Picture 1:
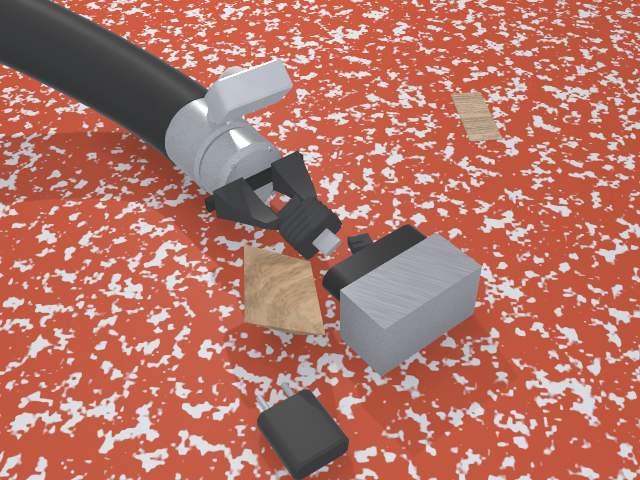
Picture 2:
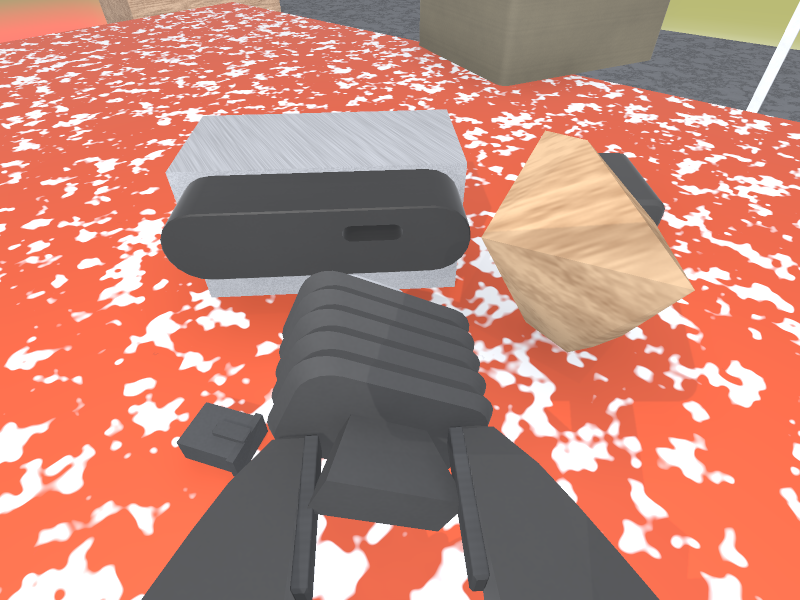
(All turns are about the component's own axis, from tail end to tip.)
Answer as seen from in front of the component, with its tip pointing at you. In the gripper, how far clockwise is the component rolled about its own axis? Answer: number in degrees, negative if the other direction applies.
-26
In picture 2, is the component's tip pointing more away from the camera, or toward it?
Away
